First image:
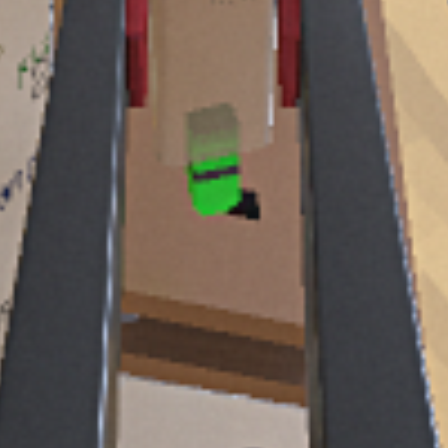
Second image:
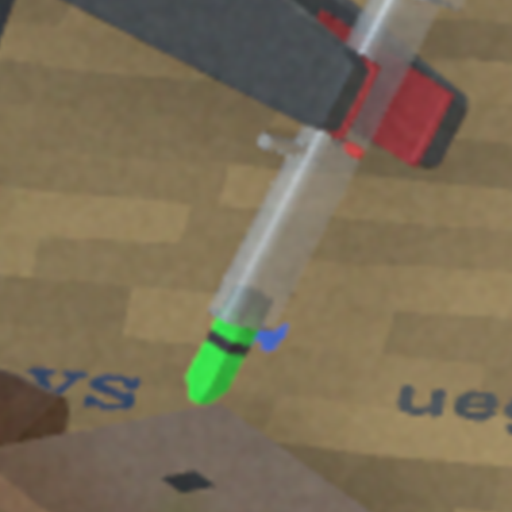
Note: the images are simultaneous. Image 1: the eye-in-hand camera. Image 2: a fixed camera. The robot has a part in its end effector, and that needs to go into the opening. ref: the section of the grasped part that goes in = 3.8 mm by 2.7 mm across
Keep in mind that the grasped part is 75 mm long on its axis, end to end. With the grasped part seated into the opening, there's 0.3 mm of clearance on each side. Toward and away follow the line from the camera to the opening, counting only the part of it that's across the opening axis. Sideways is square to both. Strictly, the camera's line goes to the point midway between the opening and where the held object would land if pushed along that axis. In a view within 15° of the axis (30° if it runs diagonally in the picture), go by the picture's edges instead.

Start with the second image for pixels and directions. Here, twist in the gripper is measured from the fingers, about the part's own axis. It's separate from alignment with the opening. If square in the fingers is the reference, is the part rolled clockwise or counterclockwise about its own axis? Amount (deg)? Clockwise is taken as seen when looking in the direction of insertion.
Hard to tell from this view: somewhere between 8° clockwise and 25° counterclockwise. A closer look or another angle would help.

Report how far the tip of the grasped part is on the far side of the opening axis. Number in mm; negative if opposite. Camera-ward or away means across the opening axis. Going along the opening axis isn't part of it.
+7

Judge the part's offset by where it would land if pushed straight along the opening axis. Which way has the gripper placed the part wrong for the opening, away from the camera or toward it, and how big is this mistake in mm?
Away from the camera, 7 mm.

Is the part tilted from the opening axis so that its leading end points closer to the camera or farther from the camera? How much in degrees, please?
closer, 15°

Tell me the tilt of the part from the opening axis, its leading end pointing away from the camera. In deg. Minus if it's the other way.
-15

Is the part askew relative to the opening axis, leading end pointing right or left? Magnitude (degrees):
left, 15°

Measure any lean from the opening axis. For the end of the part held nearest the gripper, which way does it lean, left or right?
right

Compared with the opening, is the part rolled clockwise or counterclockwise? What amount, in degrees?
Unclear from this view: probably between 13° clockwise and 20° counterclockwise. I'd look again from closer, or from another side.
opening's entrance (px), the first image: x=236, y=201
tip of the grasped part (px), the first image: x=213, y=208
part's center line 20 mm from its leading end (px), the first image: x=213, y=51
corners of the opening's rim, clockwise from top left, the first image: x=213, y=182, x=258, y=192, x=259, y=221, x=214, y=211
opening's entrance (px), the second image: x=188, y=481
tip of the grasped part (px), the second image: x=197, y=401
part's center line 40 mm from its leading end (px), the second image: x=390, y=29
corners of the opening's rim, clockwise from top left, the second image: x=160, y=477, x=195, y=470, x=216, y=486, x=181, y=493
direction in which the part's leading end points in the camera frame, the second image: [-0.45, 0.89, 0.10]
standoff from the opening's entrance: 5 mm
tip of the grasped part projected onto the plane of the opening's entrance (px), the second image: x=187, y=447
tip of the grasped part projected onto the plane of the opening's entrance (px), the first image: x=191, y=242
